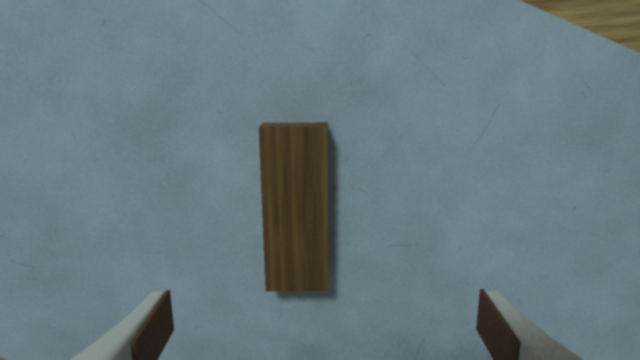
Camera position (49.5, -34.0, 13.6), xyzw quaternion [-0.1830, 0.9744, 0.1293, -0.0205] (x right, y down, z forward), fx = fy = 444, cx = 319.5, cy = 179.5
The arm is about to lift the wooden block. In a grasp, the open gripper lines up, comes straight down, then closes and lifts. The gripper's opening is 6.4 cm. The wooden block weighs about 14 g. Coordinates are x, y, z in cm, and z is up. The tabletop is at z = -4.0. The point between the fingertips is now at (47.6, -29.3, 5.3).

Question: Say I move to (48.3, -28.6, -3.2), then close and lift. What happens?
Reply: It's held firmly, and lifts cleanly.

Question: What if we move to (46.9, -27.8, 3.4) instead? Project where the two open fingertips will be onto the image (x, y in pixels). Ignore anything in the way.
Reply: (206, 326) and (450, 326)

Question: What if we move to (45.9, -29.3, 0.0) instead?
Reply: (275, 238) and (469, 238)

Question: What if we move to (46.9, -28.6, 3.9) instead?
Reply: (211, 314) and (470, 313)

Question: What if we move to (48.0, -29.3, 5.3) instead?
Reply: (155, 304) and (461, 303)
